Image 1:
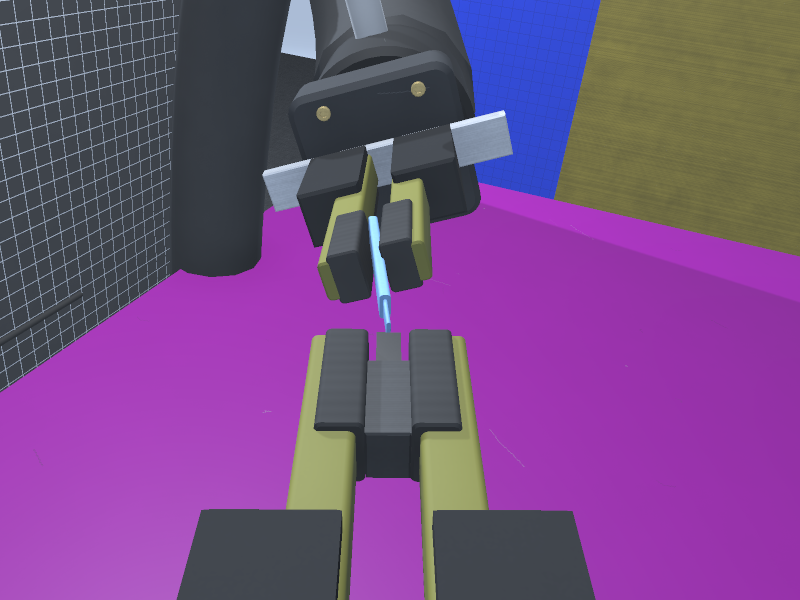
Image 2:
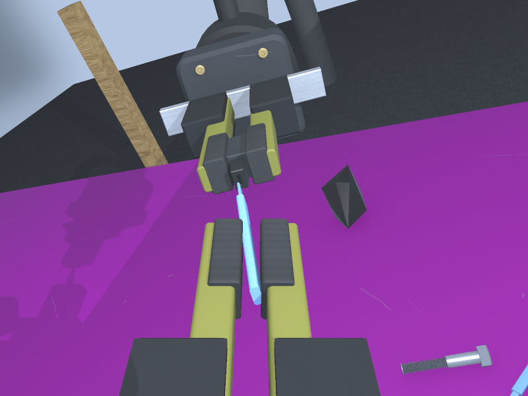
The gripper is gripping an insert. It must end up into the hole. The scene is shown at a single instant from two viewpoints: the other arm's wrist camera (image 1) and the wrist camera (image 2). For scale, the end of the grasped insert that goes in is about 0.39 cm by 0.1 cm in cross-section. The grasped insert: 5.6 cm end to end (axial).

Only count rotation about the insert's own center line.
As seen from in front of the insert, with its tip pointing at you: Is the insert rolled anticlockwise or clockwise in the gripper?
clockwise
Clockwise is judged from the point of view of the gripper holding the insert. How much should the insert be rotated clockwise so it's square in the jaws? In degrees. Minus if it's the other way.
16
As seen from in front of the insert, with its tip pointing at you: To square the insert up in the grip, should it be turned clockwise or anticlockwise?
anticlockwise
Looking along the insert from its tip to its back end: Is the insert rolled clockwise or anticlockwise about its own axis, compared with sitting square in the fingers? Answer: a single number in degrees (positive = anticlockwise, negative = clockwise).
-16
